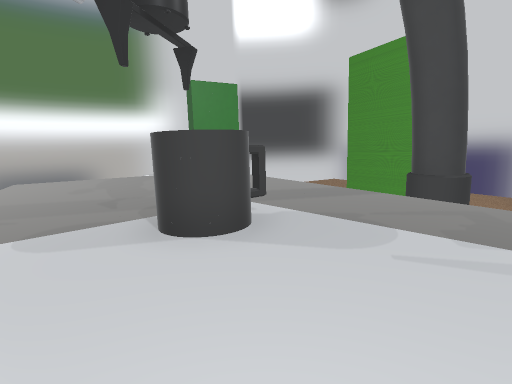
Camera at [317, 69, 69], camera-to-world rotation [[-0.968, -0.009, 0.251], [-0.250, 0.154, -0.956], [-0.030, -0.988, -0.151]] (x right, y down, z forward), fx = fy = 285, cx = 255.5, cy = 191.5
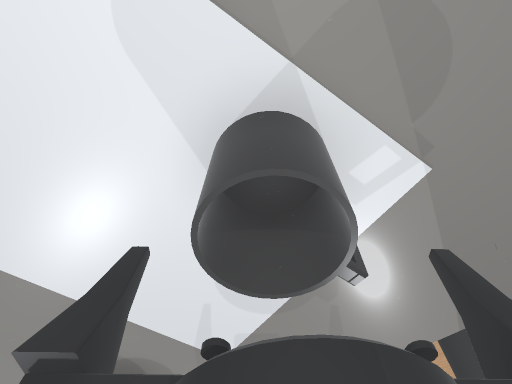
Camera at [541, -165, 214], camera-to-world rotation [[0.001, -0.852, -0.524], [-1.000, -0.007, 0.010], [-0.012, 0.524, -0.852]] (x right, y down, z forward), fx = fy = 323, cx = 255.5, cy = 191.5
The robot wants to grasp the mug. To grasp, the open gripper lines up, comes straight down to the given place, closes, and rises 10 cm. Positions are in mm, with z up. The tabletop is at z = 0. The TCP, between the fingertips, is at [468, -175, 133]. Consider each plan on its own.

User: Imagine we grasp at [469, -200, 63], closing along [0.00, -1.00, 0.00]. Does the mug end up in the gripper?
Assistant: No

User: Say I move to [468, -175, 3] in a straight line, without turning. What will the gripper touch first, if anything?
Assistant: The mug

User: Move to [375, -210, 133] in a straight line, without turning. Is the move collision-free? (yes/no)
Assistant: yes
